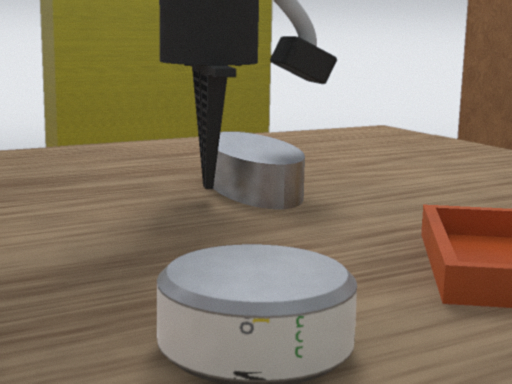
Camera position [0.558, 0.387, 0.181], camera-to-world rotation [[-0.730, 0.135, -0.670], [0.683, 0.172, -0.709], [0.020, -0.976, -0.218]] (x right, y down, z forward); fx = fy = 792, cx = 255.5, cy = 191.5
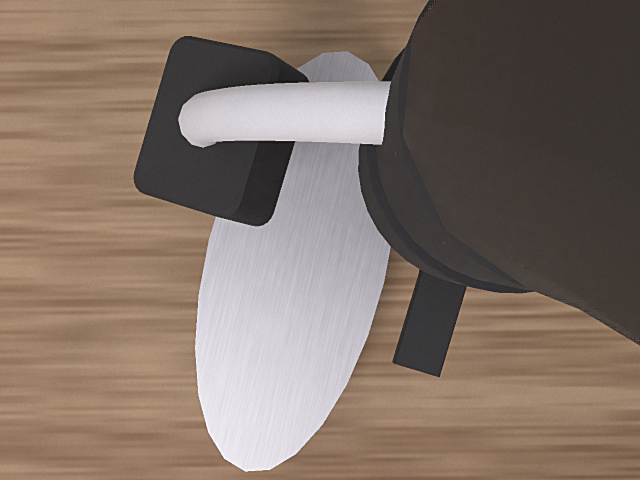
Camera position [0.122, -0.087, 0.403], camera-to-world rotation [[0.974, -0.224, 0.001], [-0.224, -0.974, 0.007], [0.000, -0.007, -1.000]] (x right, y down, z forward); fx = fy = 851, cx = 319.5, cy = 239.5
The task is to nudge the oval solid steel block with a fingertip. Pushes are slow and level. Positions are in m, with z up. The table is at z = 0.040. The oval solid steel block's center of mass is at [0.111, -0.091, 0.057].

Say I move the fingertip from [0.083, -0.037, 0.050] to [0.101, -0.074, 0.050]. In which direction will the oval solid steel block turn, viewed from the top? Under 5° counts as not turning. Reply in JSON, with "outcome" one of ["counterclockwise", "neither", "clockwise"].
{"outcome": "neither"}
